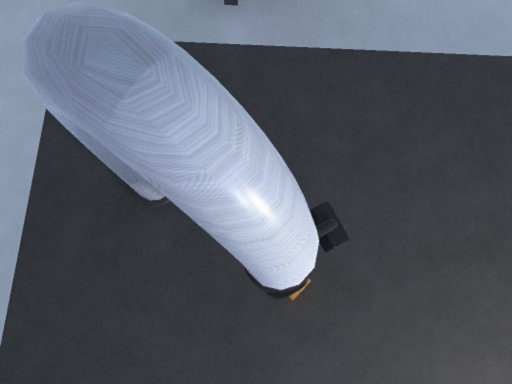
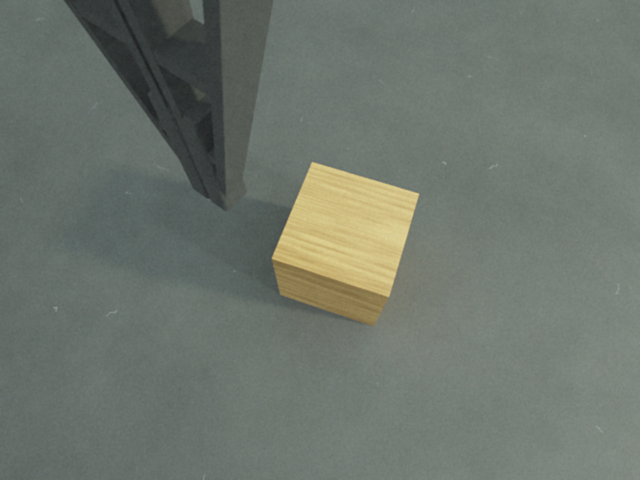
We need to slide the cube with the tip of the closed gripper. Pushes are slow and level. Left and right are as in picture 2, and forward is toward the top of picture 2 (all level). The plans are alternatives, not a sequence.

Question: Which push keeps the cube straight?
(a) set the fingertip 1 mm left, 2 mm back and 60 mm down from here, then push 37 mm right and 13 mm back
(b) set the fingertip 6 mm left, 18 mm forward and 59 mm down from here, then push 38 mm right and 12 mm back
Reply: (b)

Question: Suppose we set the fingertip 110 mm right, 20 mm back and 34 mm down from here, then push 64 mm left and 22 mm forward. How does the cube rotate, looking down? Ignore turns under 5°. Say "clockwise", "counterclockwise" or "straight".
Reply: straight

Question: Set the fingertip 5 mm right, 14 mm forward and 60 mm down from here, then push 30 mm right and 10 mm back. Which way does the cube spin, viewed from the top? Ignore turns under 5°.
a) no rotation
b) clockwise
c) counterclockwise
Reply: a

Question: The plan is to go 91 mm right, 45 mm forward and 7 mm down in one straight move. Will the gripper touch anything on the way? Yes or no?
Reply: No
